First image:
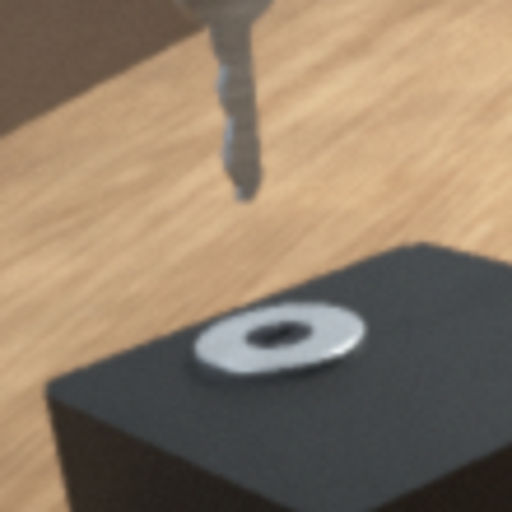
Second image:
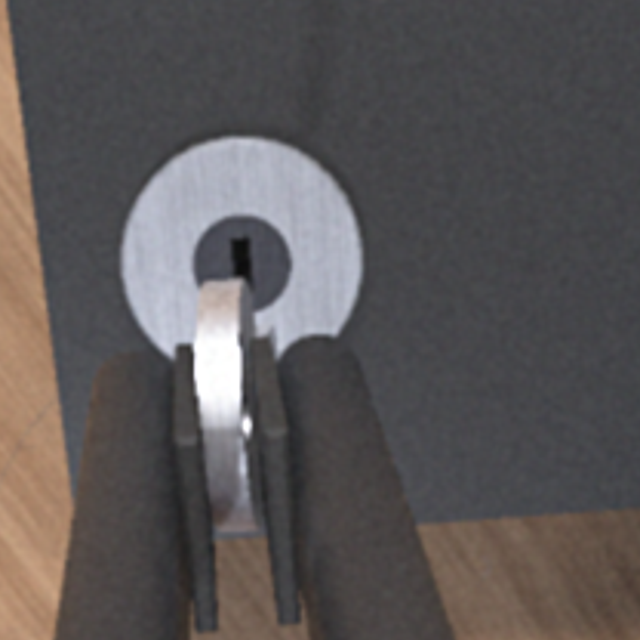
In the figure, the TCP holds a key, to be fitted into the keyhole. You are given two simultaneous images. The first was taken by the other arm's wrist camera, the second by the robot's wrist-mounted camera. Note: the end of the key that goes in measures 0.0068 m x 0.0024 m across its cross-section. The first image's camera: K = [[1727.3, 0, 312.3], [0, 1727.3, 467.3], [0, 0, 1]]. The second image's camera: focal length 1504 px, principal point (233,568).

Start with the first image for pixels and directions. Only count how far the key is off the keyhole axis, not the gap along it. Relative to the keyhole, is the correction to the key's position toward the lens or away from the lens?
Away from the lens

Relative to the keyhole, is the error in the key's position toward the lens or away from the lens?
Toward the lens

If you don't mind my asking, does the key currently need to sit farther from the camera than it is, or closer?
farther

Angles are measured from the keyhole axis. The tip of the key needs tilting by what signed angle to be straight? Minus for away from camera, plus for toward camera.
-7.4°

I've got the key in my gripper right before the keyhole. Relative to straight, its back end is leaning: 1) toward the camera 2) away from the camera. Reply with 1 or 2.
2

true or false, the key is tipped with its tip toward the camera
true

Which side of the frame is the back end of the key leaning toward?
Right

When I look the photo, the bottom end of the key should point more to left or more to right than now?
right

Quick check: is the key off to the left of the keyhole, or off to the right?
It's off to the left.
